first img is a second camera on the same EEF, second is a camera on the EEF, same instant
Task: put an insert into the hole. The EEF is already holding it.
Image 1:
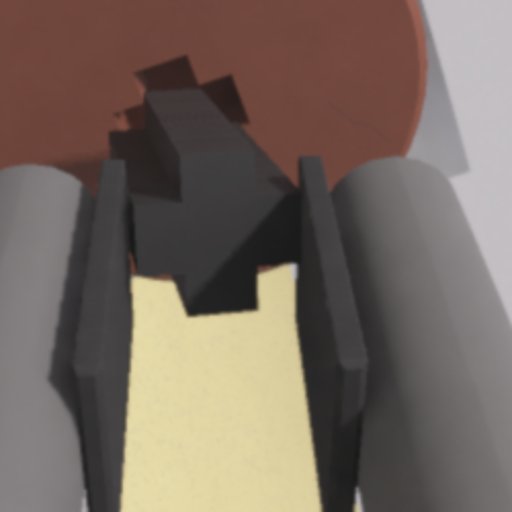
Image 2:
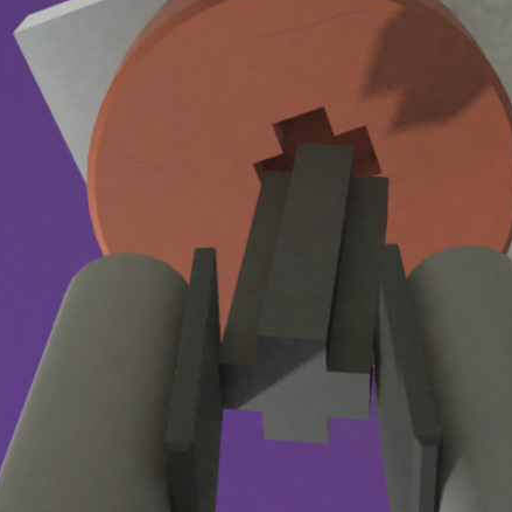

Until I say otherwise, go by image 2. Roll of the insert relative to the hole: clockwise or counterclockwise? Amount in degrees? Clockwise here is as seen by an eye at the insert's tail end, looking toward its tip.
clockwise, 19°
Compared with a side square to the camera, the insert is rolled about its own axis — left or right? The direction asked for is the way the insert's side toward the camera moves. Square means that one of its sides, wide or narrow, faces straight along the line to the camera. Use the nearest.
left
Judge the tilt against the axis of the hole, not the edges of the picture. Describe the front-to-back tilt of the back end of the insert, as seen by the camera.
Leaning away from the camera
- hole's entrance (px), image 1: (181, 118)
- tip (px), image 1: (174, 154)
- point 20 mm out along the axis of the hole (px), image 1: (180, 198)
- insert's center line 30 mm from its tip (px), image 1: (217, 230)
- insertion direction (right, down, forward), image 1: [-0.02, -0.45, 0.89]
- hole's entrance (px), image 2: (317, 168)
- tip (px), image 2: (326, 195)
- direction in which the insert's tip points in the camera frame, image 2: [0.13, -0.64, 0.76]
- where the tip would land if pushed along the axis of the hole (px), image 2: (323, 166)
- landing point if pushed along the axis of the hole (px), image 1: (175, 120)
